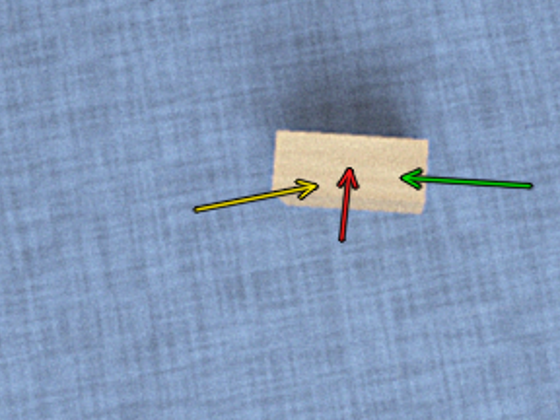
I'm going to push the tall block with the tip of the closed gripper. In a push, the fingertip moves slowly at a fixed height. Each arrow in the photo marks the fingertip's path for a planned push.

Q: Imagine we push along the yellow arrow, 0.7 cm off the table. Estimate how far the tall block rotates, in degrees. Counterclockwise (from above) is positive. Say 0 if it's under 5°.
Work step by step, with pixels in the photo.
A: The push goes from (196, 209) to (314, 186).
In the photo, it goes mostly right.
The center of mass is at (353, 174). Projected to the push's height, it's at (355, 181).
The push's line passes through the center of mass.
Pushing right, through the center of mass, slides it with almost no turn.
Answer: 0
